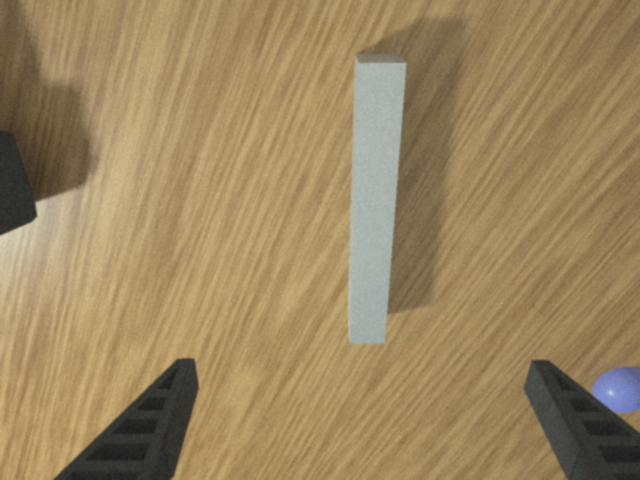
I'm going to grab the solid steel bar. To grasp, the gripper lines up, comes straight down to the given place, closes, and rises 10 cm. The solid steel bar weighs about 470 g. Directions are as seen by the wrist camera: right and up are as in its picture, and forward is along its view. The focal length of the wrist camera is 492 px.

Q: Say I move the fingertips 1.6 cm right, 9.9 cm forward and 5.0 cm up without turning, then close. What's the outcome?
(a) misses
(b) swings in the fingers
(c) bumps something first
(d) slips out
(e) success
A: e
